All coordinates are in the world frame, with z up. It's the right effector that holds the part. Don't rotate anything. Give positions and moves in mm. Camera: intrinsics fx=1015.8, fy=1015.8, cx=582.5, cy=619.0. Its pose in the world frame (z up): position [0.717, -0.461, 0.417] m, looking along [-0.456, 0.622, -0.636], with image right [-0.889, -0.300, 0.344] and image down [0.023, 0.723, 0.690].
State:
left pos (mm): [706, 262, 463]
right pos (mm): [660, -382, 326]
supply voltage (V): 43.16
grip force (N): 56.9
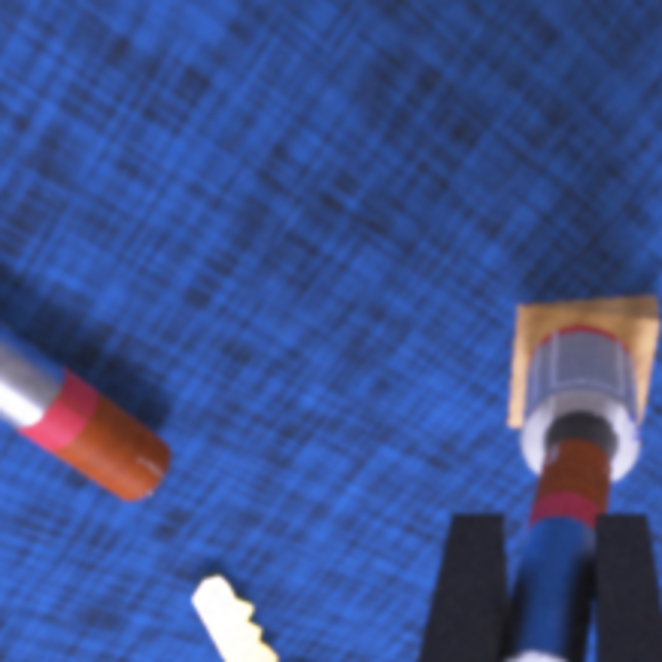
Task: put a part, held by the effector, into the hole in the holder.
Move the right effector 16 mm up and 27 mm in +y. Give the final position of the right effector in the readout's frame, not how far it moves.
[660, -355, 342]
